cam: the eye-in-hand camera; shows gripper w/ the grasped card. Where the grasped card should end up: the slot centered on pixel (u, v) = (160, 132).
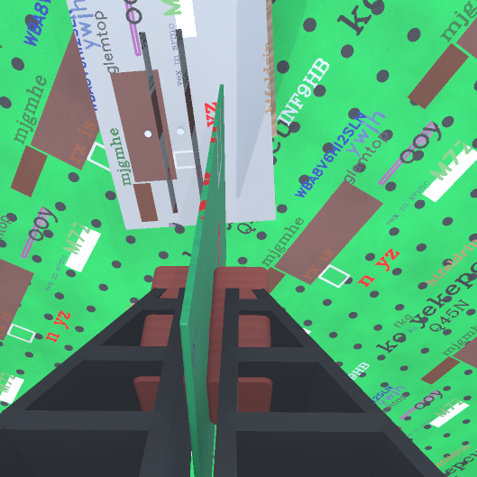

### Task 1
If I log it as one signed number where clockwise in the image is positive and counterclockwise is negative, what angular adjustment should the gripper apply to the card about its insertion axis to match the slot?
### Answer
-5°

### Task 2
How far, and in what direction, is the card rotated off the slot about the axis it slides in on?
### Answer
5 degrees clockwise

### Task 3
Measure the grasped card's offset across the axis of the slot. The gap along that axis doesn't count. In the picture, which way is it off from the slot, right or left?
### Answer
right

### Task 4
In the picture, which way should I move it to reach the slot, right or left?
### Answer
left

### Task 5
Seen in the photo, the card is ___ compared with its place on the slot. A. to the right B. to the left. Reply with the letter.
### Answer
A

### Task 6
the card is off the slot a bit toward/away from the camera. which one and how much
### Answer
away, 4.6 mm
